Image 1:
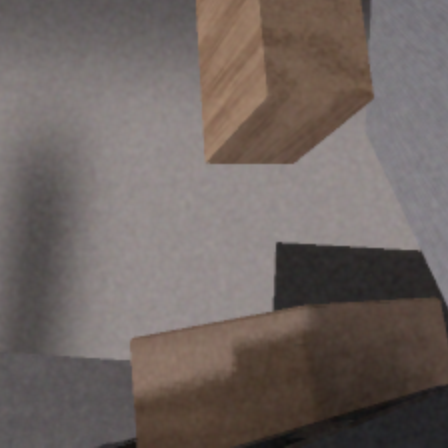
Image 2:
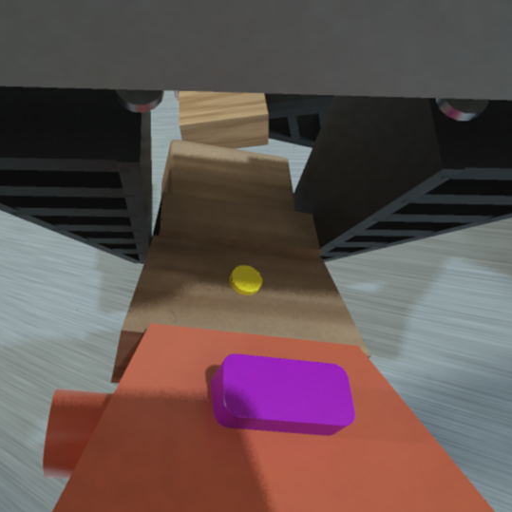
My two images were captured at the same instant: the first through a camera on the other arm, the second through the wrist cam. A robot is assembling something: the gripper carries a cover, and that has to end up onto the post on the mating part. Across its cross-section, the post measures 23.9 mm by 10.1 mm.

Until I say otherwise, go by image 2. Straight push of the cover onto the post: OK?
No. Tilt the cover's tail end 3 deg nearer to the camera, pivoting on its leading end. Twist it 20 deg anticlockwise, as seen from its tail end. Move the cover 1.3 mm to the right and 2.1 mm further from the camera. Then guide it straight on.
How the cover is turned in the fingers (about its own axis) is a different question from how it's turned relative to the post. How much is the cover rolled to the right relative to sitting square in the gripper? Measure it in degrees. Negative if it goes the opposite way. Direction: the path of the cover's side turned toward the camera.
9
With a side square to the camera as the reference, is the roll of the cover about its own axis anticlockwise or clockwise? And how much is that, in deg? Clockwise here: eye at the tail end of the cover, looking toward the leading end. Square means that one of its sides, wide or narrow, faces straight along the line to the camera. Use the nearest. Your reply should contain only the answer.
17 deg clockwise
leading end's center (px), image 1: (273,319)
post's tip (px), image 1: (281,134)
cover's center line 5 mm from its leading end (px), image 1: (280,377)
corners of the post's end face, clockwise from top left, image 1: (267,96), (374,98), (293,164), (204,163)
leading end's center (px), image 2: (223,170)
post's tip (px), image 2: (224,135)
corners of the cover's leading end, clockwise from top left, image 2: (171,137), (289,157), (268,199), (161,183)
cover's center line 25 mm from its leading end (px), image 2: (226,250)
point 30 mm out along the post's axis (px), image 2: (232,212)
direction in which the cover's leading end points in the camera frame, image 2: [0.02, -0.82, 0.57]
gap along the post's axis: 17.2 mm
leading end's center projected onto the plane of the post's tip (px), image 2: (219,129)
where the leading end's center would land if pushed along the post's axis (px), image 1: (258,137)
